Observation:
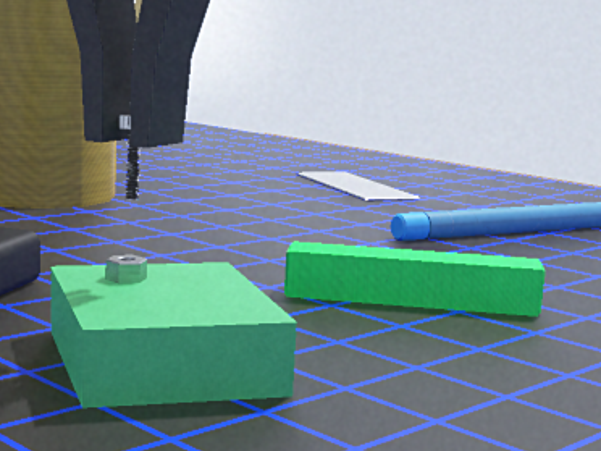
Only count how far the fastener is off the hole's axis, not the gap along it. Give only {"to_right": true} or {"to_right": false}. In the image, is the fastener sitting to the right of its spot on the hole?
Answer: {"to_right": true}

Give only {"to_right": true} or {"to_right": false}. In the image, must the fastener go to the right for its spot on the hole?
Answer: {"to_right": false}

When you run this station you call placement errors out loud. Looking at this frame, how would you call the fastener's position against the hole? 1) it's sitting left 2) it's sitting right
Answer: 2
